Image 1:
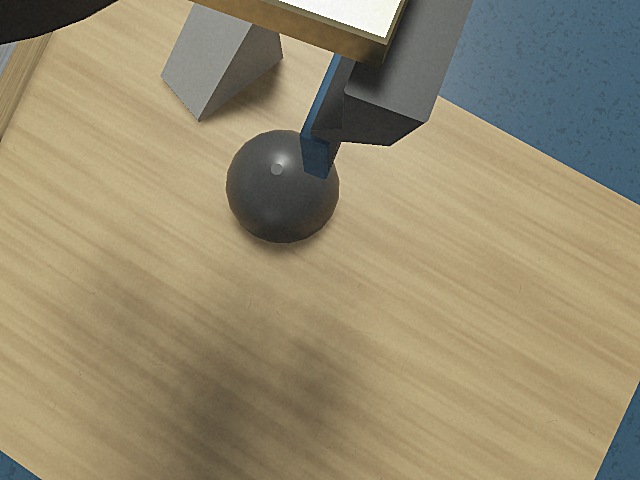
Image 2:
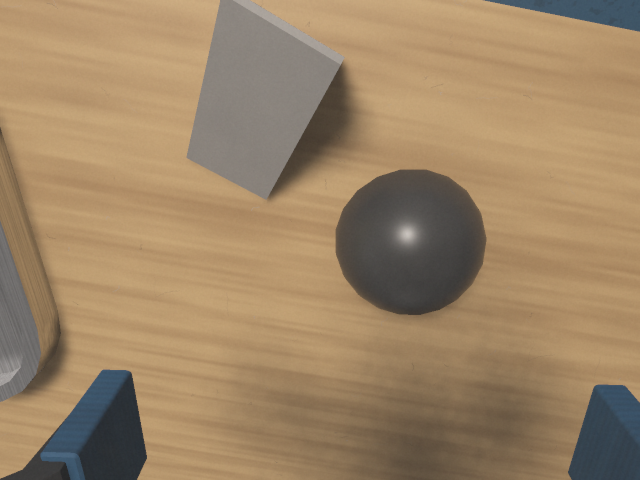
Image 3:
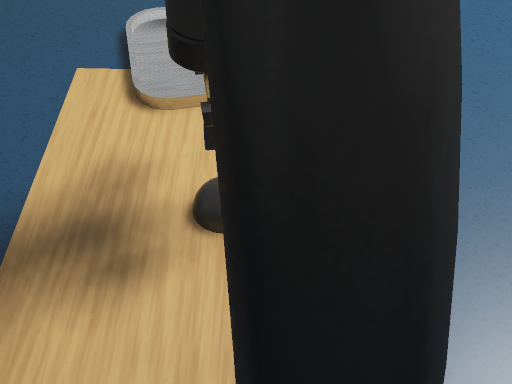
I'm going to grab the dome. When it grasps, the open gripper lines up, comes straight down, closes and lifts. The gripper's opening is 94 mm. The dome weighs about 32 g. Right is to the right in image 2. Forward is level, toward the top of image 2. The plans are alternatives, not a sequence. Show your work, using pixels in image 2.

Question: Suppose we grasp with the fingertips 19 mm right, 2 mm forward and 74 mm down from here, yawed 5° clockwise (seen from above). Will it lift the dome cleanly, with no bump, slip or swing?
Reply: Open fingertips: (271, 251) and (529, 277)
Their height above the table: 20 mm
Way in: clear.
The fingers overlap it by 9 mm from their tips.
They meet a corner or a slope.
That's too steep for friction to hold.
Answer: No.

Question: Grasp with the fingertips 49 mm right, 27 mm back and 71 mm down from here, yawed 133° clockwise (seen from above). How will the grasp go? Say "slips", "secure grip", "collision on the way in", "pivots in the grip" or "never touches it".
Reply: Open fingertips: (386, 406) and (584, 258)
Their height above the table: 23 mm
Way in: clear.
Between the pads: nothing. They close 9 mm to the side of it.
Answer: never touches it
